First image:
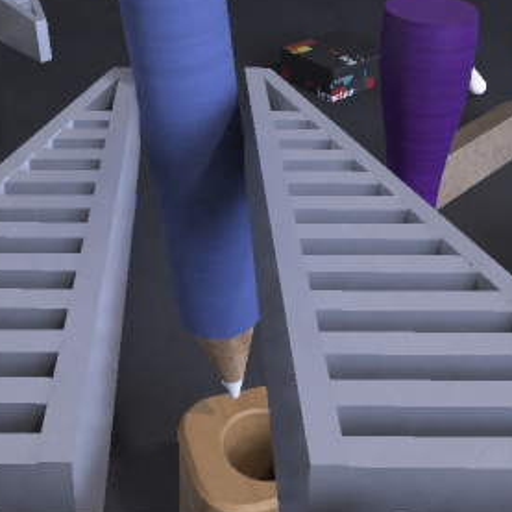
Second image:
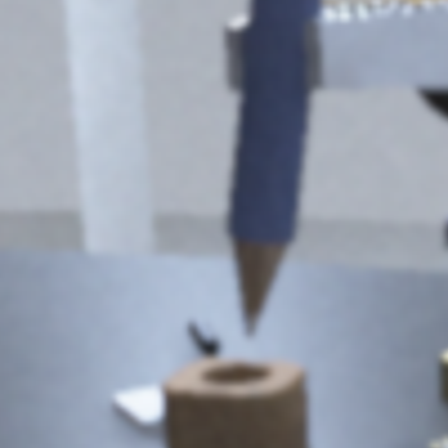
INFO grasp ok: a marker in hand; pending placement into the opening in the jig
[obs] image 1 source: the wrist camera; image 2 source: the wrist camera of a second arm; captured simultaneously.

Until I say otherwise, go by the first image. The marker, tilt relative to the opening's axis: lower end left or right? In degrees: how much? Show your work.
Lower end at x=234, y=394
50 mm back along its center line: x=208, y=226
If it were straight, that would be at x=238, y=209
The difference has a component of 28.4 px left
At about 4.81 px/mm, that's 28.4 / 4.81 = 5.9 mm
Its top leans asin(5.9 / 50) = 7° that way, so its lower end points right
Answer: right, 7°
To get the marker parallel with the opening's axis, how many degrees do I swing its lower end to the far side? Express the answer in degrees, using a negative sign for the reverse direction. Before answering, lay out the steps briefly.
If it were straight, the marker would be seen about 46° from end-on
It's seen about 40° from end-on
Its top leans 46 - 40 = 6° to the near side, so its lower end points to the far side
Answer: -6
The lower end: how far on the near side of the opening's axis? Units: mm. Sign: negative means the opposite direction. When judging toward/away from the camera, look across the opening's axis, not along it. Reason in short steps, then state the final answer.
The first image: lower end at x=234, y=394, opening at x=264, y=443
The second image: lower end at x=249, y=338, opening at x=236, y=374
Let g be the gap along the axis, d the offset away from the first image's camera, and s the offset to the right in the first image
s ≈ -7.2 mm
In the first image it looks 9.4 mm out along the axis: 0.68 g + 0.73 d + 0.02 s = 9.4
In the second image it looks 9.5 mm out along the axis: 0.96 g - 0.21 d + 0.19 s = 9.5
Solving: g = 11.8 mm, d = 2.1 mm
Answer: -2.1
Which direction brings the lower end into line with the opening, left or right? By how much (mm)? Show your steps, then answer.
Lower end at x=234, y=394, opening at x=264, y=443
Gap along the axis ≈ 11.9 mm
Pushed straight in, it lands at x=234, y=433
Its miss has a component of 30.9 px left
Scale that way ≈ 4.28 px/mm
Offset = 30.9 / 4.28 = 7.2 mm
Answer: right, 7.2 mm
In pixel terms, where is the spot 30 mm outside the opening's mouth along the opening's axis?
x=268, y=339
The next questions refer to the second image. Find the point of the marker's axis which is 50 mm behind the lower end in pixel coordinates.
x=269, y=156
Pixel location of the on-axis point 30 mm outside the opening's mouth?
x=229, y=269
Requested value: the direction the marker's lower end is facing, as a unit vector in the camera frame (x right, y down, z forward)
[-0.10, 0.95, 0.30]
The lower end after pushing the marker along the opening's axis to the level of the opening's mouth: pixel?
x=251, y=379
